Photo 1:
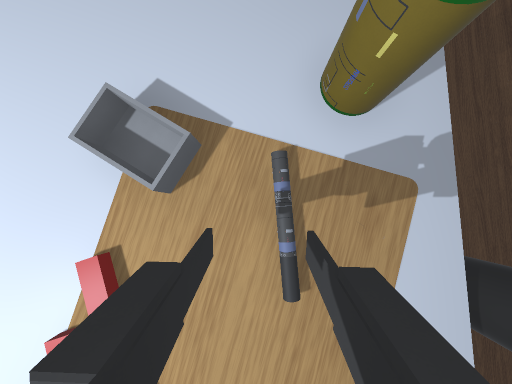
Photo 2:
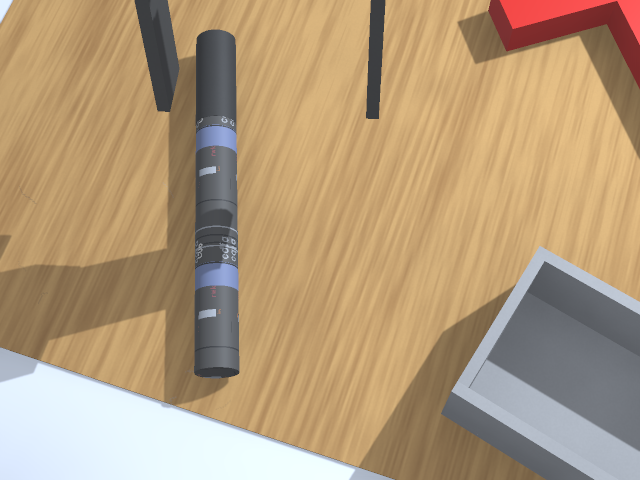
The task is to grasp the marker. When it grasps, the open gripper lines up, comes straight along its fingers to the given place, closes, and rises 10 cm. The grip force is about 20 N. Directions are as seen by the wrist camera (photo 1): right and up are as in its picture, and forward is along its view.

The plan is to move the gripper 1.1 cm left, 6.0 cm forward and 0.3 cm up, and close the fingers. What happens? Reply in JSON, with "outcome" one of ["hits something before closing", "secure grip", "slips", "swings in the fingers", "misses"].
{"outcome": "hits something before closing"}

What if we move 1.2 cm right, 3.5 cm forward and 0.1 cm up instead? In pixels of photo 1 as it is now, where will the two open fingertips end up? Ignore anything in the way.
(236, 230) and (310, 232)

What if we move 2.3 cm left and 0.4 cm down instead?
(179, 247) and (272, 250)

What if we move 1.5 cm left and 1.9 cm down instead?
(191, 269) and (283, 271)
